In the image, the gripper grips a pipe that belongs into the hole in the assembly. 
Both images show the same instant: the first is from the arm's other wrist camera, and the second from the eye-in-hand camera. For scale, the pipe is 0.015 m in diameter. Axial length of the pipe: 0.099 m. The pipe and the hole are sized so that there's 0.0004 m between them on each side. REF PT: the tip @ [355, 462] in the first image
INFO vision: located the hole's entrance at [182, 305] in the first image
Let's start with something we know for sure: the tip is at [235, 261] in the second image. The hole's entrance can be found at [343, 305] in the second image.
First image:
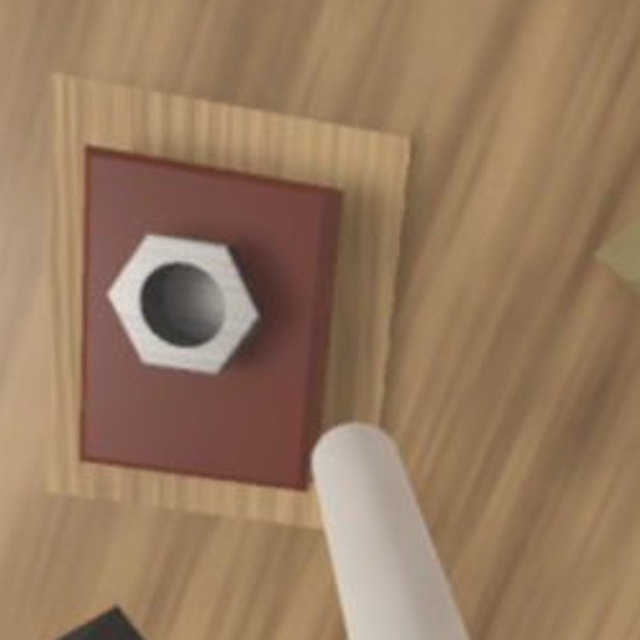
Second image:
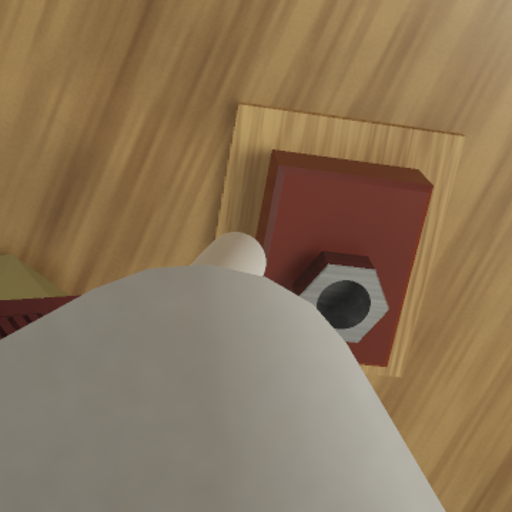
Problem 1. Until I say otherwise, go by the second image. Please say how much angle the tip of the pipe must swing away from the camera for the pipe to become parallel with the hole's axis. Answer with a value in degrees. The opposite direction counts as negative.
-17
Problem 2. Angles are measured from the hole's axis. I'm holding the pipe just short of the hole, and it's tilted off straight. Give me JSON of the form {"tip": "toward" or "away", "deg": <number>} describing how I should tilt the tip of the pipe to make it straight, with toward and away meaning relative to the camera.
{"tip": "toward", "deg": 17}
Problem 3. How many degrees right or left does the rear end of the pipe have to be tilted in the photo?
8° right.
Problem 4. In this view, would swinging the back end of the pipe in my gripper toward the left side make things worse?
Yes
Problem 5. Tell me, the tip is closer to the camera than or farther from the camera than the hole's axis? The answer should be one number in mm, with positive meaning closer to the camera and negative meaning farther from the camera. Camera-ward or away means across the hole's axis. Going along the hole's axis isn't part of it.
34.4
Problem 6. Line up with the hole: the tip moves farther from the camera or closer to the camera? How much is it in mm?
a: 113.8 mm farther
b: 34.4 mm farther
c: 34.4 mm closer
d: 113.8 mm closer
b
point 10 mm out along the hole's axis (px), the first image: [166, 309]
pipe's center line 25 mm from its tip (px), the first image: [376, 531]
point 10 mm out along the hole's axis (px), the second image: [351, 322]
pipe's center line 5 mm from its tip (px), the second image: [232, 265]
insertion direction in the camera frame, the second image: [-0.08, -0.32, 0.95]
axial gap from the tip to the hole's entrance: 22.5 mm
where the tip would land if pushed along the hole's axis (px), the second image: [229, 226]
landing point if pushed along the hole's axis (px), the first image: [368, 436]
